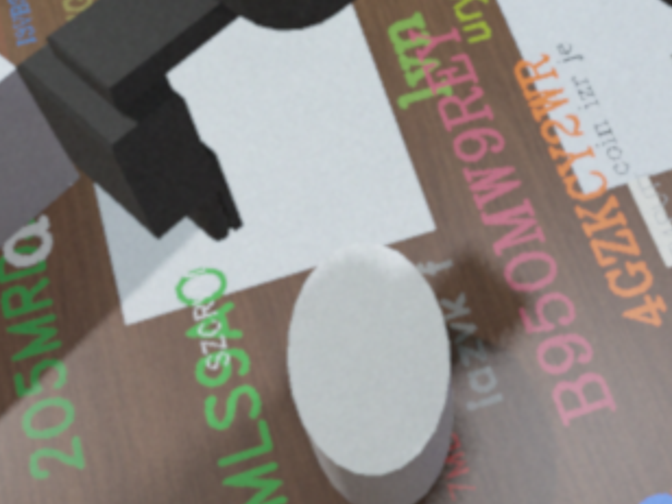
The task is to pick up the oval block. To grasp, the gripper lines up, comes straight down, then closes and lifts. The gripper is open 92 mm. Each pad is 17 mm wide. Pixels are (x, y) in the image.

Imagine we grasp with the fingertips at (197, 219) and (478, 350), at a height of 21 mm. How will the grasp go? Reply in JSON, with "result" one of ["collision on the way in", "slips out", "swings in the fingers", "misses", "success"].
{"result": "slips out"}
